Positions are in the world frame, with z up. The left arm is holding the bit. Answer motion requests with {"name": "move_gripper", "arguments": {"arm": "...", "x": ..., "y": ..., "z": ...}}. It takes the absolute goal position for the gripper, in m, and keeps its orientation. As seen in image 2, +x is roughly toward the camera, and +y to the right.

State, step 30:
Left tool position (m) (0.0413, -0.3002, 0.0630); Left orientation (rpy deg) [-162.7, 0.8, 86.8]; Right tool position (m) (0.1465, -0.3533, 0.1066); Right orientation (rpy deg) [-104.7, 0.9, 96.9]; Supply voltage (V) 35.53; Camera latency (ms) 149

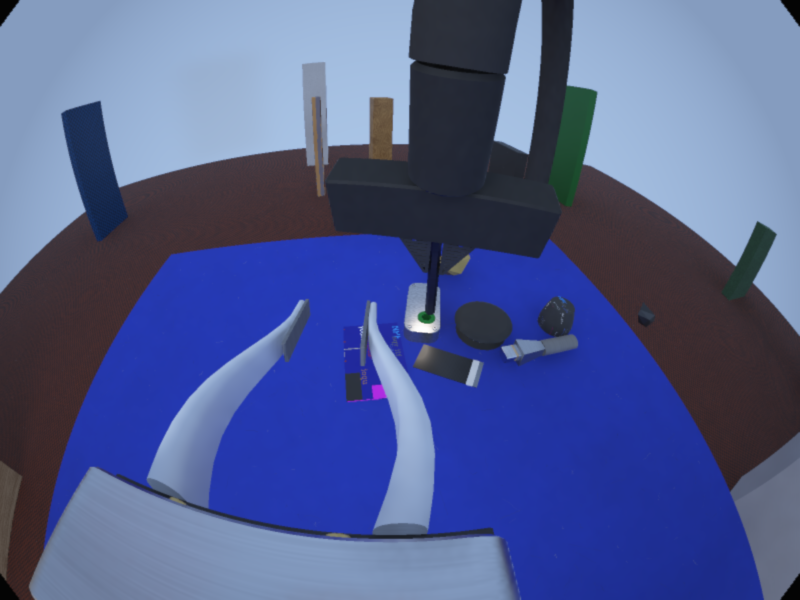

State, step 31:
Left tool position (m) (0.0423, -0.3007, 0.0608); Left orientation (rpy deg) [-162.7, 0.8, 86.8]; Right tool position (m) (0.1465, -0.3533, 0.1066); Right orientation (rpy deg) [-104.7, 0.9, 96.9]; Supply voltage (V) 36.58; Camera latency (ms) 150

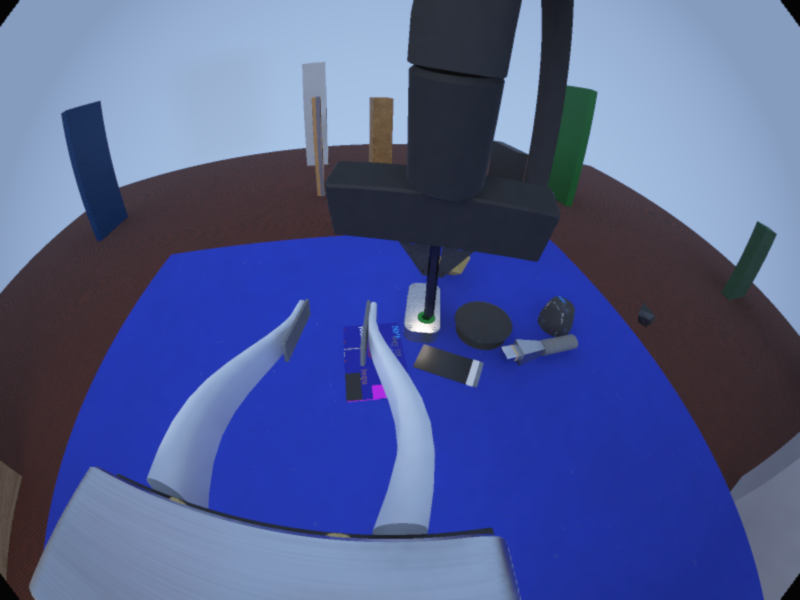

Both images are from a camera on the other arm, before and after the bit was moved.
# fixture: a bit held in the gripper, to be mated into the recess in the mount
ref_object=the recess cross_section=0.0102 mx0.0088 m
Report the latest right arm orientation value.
[-104.7, 0.9, 96.9]
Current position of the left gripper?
(0.0423, -0.3007, 0.0608)
